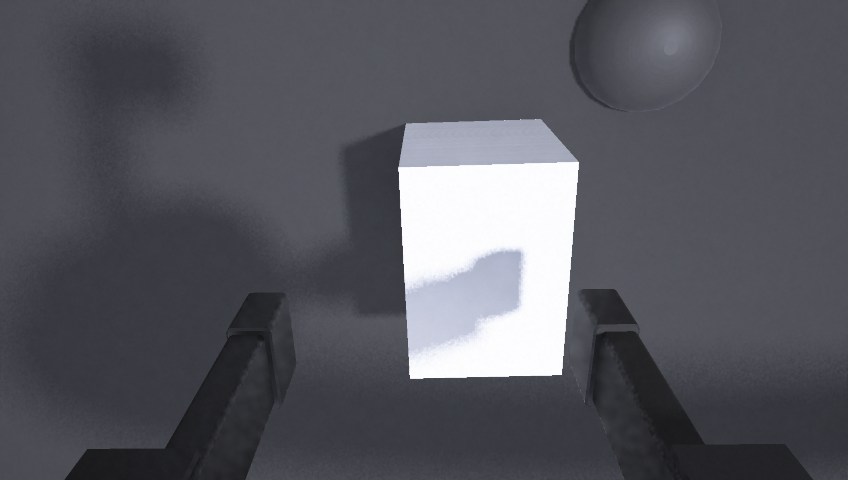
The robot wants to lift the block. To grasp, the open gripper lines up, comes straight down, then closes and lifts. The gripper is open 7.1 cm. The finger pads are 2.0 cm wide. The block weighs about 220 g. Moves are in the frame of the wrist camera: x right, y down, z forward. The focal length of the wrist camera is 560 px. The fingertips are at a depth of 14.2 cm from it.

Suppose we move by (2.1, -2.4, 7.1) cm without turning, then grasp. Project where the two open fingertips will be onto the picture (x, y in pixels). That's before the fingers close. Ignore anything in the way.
(391, 236) and (578, 234)

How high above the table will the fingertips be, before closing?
2.3 cm

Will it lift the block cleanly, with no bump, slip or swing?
Yes
